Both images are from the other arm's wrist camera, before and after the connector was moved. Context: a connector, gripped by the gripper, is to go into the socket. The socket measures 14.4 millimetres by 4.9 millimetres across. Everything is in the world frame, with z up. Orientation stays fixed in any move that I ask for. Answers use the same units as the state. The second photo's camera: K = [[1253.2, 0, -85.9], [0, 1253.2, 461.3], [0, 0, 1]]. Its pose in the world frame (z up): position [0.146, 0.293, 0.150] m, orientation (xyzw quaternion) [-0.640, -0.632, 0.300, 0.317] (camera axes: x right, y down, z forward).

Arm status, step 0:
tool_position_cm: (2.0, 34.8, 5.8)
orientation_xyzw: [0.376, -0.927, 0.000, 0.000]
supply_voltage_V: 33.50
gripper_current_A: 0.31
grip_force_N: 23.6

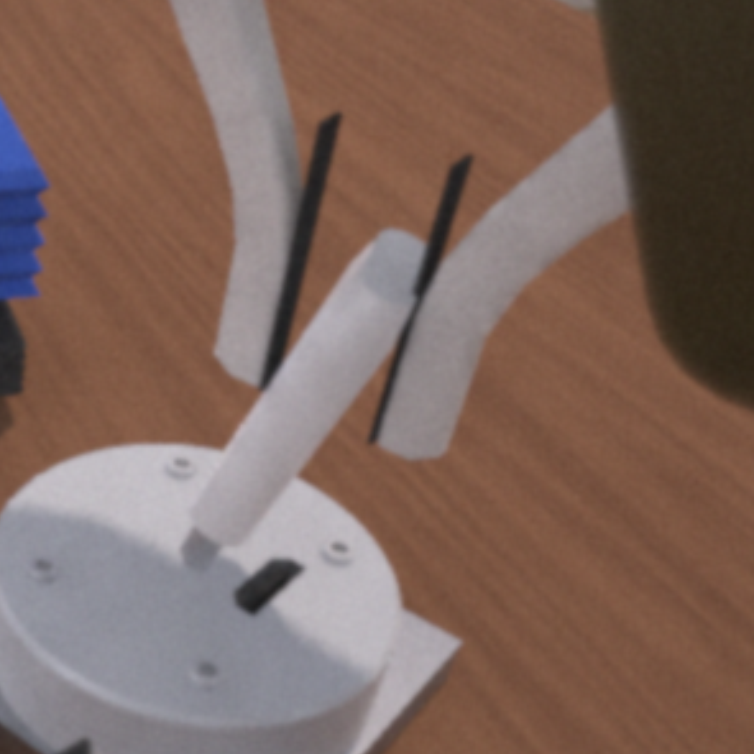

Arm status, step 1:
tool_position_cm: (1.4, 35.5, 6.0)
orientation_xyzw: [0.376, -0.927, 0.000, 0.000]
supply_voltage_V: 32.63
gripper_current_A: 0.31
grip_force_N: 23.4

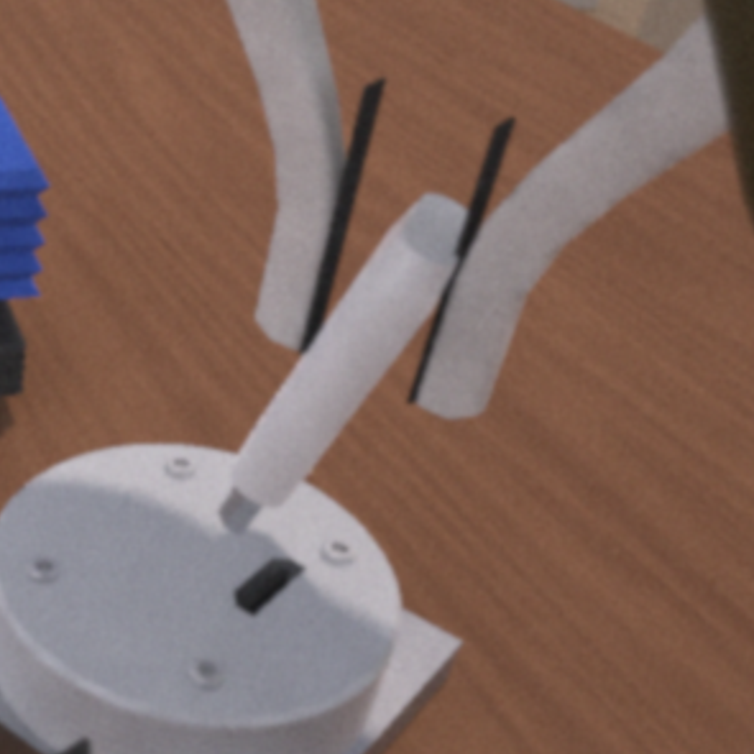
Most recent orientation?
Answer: [0.376, -0.927, 0.000, 0.000]
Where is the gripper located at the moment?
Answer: (1.4, 35.5, 6.0)
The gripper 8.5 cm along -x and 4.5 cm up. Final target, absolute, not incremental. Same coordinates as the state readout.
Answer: (-7.1, 35.5, 10.5)
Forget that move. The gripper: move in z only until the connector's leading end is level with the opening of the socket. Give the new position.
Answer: (1.4, 35.5, 5.1)
